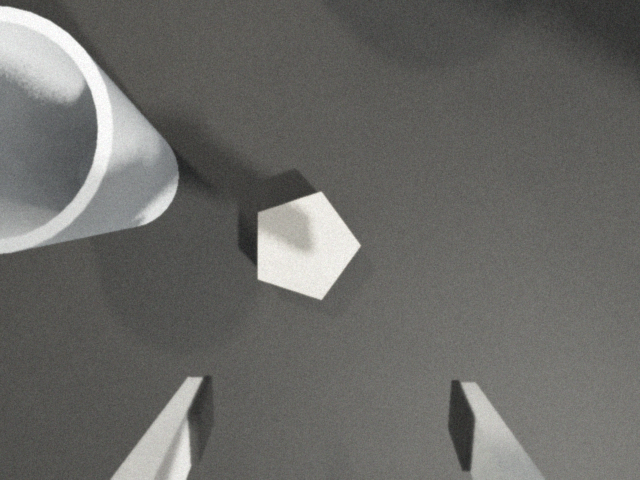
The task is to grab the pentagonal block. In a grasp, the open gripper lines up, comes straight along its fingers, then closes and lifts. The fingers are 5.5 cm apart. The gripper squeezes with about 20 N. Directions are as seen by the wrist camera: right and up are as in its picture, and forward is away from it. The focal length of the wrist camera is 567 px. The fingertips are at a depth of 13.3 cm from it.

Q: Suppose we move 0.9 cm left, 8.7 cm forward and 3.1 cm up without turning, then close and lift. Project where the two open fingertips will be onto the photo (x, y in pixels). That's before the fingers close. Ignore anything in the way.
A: (232, 256) and (374, 258)

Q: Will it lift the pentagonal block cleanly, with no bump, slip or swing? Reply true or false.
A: true

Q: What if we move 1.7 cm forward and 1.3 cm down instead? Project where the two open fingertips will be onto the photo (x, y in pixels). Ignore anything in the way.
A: (225, 429) and (434, 434)

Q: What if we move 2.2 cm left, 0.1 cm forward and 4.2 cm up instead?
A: (118, 220) and (352, 223)

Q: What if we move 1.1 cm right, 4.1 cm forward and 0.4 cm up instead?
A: (272, 349) and (453, 352)

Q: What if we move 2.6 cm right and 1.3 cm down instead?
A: (325, 454) and (562, 459)
